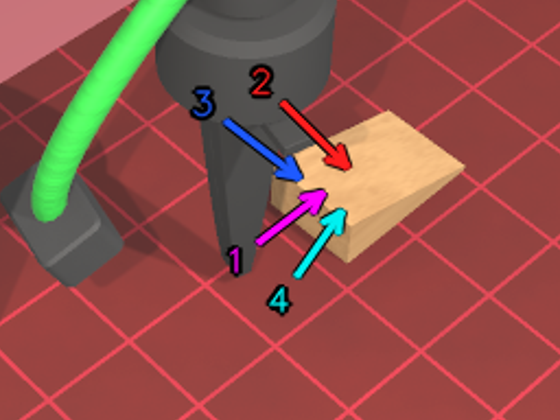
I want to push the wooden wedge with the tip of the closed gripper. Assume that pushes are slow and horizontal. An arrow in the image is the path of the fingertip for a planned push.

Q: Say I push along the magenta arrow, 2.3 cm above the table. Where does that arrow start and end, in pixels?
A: From (259, 242) to (321, 193)

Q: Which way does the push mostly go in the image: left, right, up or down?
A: right

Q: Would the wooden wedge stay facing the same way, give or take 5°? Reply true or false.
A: true
